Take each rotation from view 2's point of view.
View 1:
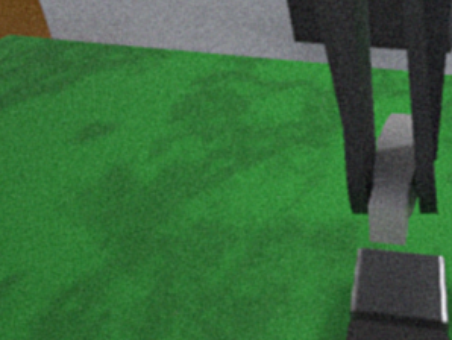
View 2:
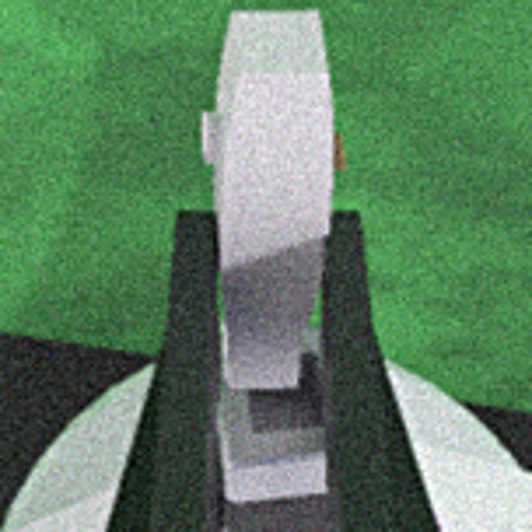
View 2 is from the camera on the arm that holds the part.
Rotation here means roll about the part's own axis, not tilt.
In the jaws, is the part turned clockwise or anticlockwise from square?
Anticlockwise

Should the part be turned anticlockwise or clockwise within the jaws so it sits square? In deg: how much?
Clockwise, 4°
